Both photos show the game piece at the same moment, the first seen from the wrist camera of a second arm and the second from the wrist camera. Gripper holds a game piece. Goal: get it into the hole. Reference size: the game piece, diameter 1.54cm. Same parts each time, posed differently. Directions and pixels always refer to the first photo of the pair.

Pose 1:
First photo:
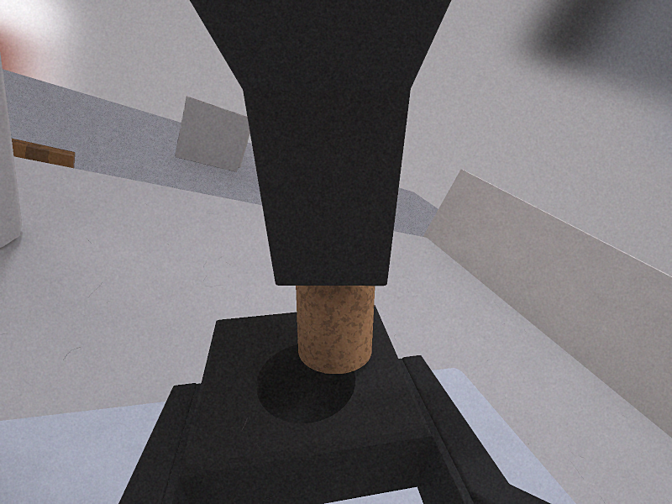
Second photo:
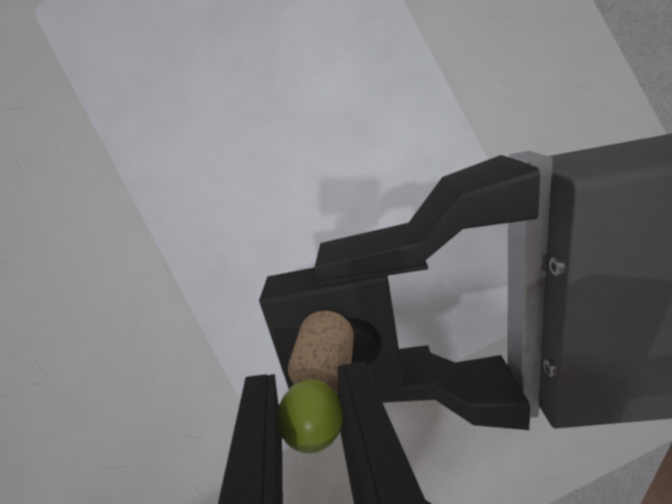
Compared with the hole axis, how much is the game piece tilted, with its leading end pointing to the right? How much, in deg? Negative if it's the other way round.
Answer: -1
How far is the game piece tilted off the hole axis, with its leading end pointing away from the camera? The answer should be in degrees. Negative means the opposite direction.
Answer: -7
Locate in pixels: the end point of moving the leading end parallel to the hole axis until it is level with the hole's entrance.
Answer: (334, 354)
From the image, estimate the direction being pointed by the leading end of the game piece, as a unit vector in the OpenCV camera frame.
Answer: [-0.01, 0.94, 0.35]

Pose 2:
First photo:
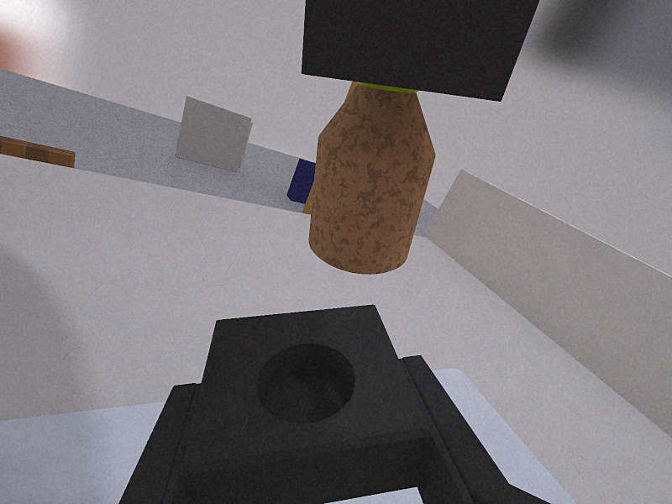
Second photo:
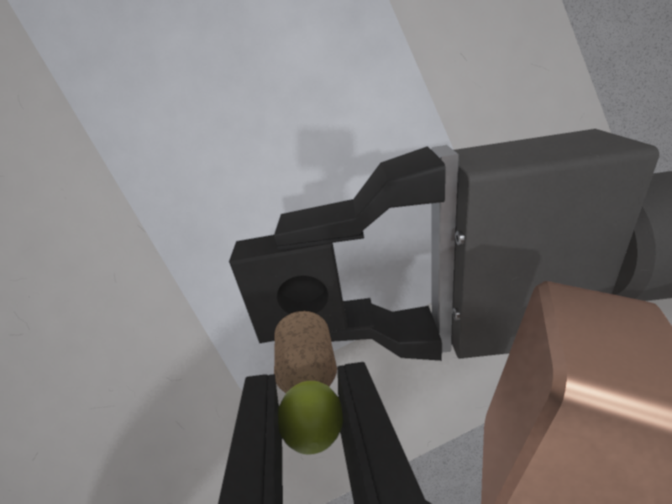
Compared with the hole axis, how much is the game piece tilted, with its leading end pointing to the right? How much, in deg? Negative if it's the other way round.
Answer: -7
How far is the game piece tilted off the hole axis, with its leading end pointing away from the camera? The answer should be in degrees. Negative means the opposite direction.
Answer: 4
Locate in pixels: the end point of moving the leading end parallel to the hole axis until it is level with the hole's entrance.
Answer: (353, 378)
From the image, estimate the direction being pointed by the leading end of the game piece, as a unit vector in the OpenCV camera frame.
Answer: [-0.12, 0.84, 0.52]

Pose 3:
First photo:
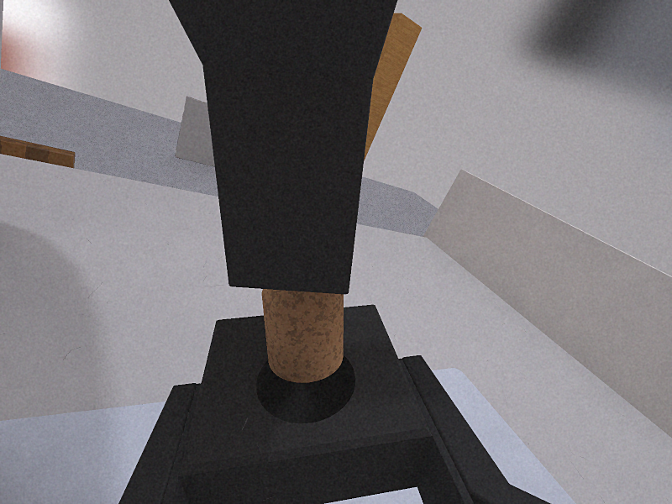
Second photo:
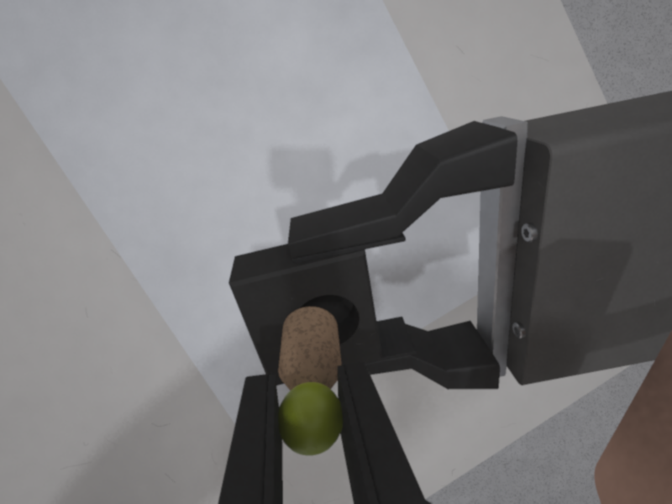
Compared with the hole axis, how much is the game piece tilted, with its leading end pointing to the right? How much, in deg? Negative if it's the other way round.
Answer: -1
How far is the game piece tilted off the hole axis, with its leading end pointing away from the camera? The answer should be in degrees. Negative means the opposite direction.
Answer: -5
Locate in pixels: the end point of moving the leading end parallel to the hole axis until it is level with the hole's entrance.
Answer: (306, 359)
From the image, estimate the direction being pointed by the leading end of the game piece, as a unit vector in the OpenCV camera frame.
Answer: [0.00, 0.92, 0.39]

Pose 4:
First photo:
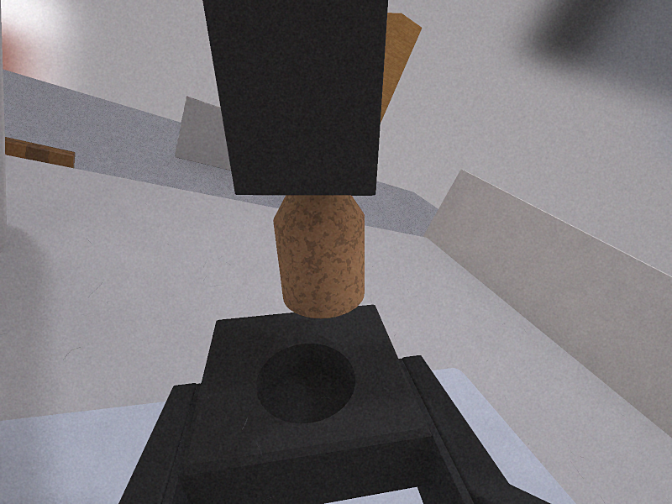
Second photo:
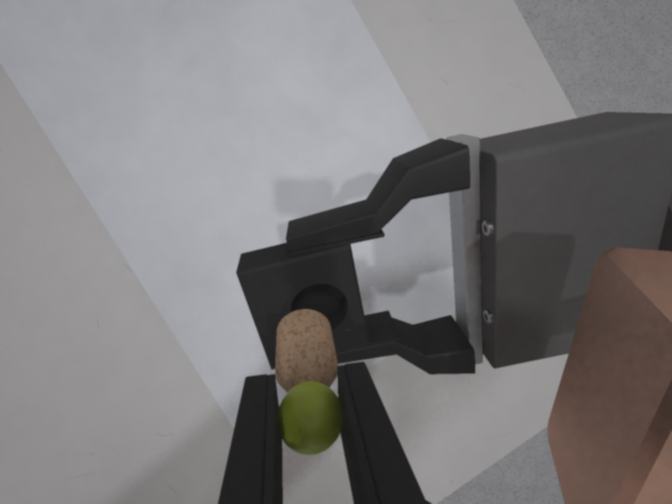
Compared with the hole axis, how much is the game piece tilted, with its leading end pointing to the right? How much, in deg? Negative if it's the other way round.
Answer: 2
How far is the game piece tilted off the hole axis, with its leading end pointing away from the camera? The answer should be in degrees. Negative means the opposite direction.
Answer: -2
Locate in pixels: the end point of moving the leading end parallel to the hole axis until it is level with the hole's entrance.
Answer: (325, 355)
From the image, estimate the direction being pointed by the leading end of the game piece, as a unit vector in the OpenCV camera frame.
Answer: [0.04, 0.90, 0.44]

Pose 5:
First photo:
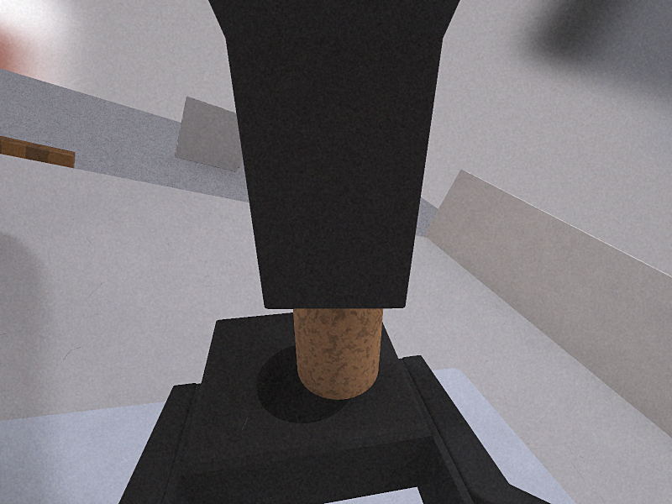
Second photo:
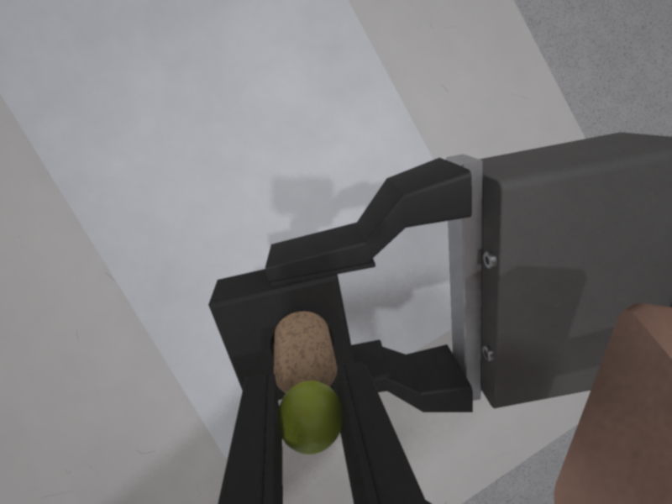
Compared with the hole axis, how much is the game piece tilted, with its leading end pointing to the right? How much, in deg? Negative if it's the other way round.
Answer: 0
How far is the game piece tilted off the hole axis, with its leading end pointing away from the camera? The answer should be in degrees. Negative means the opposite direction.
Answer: 0
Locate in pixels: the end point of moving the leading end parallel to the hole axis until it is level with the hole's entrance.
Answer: (337, 378)
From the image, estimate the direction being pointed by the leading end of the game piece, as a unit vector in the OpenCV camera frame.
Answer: [0.00, 0.88, 0.47]

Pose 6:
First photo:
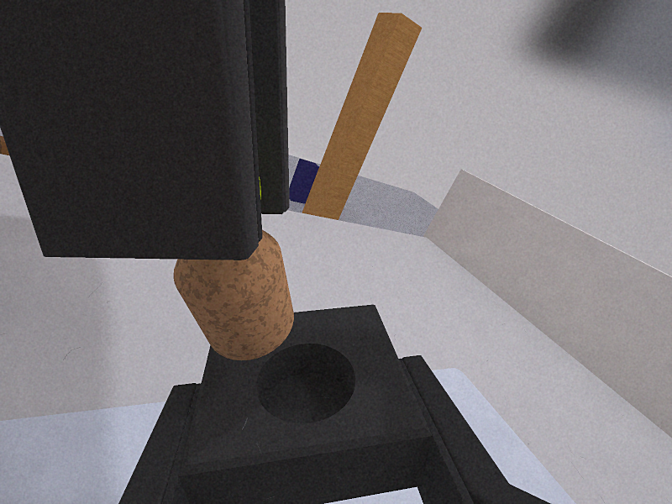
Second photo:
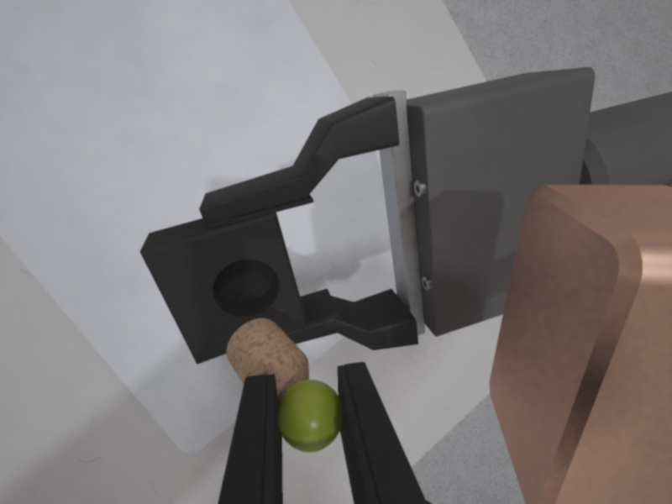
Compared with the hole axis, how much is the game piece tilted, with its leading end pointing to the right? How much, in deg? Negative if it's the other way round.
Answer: 5
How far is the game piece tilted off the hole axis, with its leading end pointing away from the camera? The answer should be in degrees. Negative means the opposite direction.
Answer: 17
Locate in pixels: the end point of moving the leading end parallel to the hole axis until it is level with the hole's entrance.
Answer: (259, 375)
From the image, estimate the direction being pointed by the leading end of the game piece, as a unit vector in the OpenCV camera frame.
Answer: [0.03, 0.70, 0.72]
